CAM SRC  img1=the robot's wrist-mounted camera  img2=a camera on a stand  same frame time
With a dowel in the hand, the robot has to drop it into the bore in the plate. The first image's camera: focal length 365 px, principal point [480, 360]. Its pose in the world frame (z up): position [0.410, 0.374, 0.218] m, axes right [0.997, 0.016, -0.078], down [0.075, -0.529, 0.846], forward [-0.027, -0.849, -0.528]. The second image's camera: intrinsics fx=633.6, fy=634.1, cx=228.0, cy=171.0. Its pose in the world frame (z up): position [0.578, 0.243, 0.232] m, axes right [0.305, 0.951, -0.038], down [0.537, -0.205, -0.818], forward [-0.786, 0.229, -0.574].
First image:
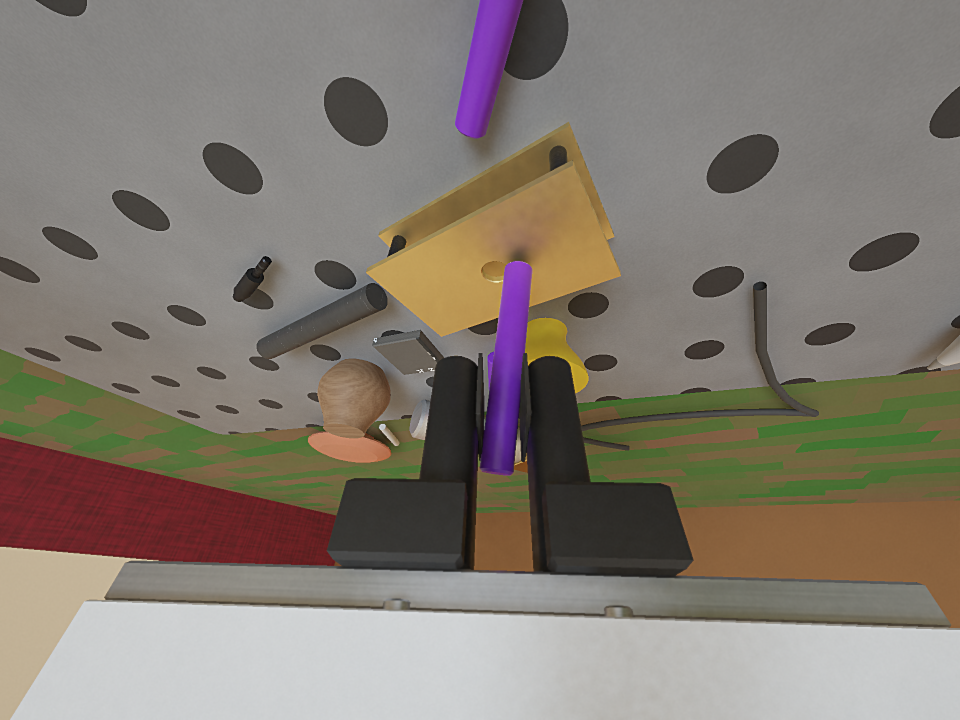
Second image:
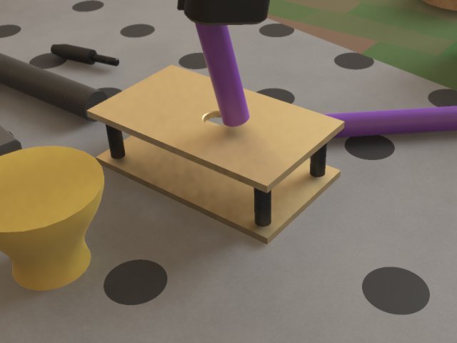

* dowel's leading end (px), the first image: [518, 268]
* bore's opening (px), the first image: [495, 272]
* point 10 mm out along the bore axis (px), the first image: [493, 295]
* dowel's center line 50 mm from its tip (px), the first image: [501, 427]
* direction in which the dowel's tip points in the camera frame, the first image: [0.13, -0.92, 0.36]
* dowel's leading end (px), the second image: [236, 120]
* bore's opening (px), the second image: [216, 118]
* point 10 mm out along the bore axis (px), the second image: [215, 89]
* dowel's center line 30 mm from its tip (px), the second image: [213, 31]
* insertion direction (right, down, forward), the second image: [0.04, 0.82, 0.57]
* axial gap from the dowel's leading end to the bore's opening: 2 mm
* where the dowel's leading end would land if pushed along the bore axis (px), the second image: [236, 126]
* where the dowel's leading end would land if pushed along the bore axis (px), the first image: [518, 263]
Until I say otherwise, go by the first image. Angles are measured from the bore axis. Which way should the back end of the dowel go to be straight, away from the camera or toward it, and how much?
Toward the camera, 11 degrees.
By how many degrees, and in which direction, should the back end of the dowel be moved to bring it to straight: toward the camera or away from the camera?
11°, toward the camera
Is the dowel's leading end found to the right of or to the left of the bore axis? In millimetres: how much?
right, 7 mm
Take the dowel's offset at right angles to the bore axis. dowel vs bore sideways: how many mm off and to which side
7 mm, right
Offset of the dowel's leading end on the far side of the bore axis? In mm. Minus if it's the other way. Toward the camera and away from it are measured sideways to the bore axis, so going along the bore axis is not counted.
-4
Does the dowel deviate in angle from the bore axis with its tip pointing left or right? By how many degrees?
right, 3°
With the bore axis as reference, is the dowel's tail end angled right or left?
left
